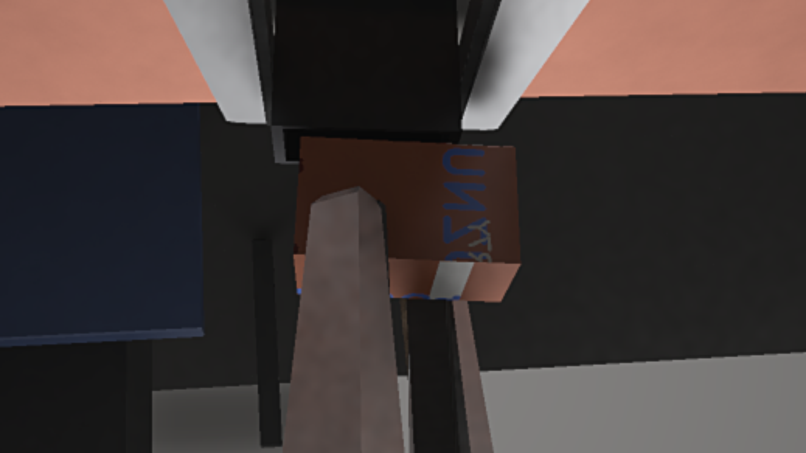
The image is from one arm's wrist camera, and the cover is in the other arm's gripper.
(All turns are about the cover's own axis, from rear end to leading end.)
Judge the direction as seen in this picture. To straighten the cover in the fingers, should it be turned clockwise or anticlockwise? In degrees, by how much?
anticlockwise, 31°
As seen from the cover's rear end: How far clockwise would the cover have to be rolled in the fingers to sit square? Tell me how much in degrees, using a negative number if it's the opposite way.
-31
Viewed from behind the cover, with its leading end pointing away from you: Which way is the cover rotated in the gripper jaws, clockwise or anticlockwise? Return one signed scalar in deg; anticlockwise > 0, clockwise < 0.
-31
